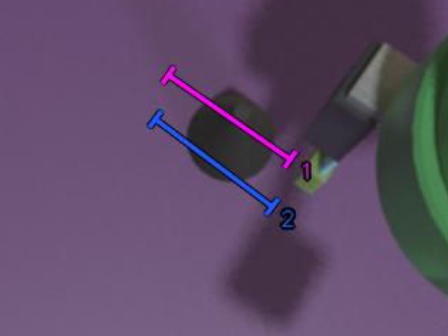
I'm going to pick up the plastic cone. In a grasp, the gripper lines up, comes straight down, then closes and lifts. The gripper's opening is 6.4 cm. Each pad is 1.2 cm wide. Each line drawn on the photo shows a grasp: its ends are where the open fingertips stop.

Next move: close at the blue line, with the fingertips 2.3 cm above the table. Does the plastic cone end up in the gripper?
No.
